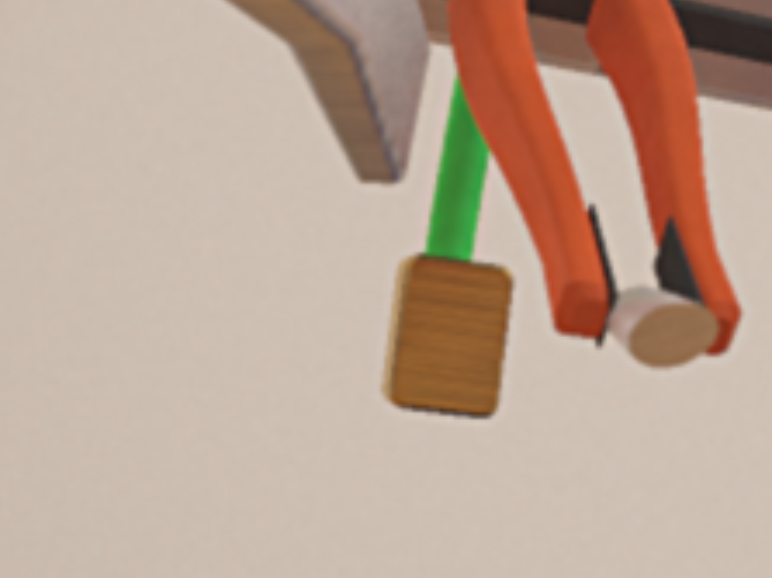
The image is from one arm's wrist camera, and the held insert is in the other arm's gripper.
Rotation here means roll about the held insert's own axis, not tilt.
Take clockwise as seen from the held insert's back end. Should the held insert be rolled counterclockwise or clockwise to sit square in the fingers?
Counterclockwise
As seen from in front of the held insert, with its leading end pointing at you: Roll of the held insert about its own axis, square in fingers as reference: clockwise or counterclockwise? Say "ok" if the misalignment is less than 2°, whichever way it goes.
Counterclockwise
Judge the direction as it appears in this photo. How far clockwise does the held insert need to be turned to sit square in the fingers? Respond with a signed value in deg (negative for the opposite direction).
27
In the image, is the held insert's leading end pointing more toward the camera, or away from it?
Toward
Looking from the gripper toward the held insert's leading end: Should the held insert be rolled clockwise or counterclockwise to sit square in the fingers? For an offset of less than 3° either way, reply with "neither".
Counterclockwise
